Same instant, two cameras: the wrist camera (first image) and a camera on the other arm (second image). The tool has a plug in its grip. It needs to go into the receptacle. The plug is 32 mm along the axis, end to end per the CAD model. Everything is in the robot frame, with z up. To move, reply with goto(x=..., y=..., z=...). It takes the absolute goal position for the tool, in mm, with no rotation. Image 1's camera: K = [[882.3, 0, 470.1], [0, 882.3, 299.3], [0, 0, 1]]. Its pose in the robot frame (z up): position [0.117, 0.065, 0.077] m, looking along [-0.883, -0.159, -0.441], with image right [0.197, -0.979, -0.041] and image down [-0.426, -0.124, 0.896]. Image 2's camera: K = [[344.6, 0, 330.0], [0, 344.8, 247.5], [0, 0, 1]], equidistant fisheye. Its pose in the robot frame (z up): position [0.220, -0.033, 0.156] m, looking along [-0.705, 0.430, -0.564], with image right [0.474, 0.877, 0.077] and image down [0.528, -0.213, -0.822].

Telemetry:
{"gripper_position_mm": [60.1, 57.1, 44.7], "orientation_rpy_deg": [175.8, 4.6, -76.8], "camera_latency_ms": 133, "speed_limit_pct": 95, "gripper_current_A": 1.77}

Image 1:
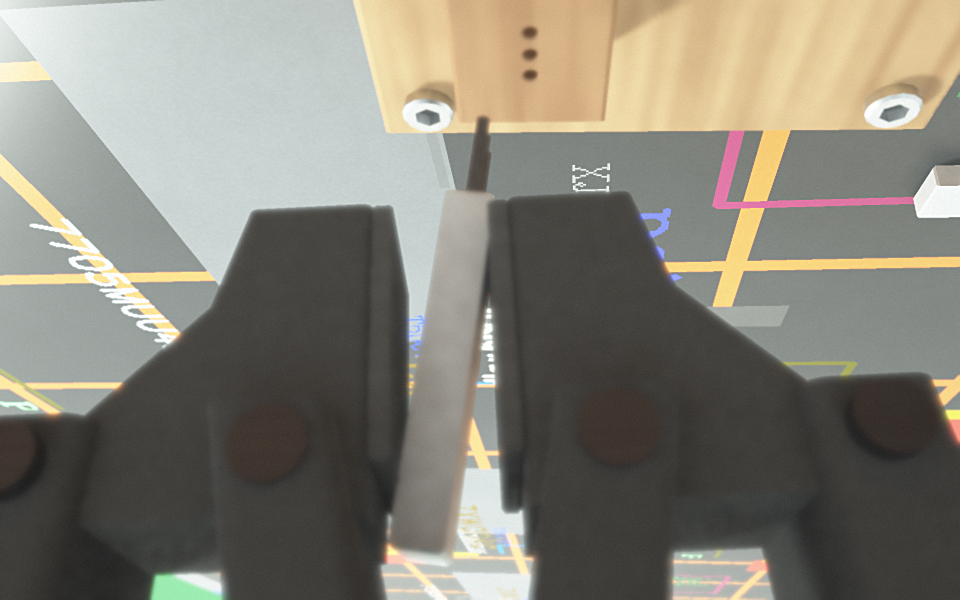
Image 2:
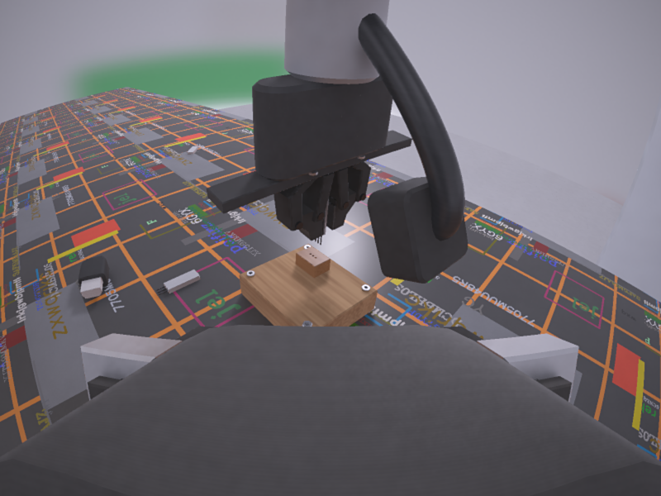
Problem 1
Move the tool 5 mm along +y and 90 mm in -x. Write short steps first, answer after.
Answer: Now at [60.1, 57.1, 44.7]
Move by [-90.0, 5.0, 0.0]
x: 60.1 - 90.0 = -29.9
y: 57.1 + 5.0 = 62.1
z: 44.7 + 0.0 = 44.7
Answer: goto(x=-29.9, y=62.1, z=44.7)
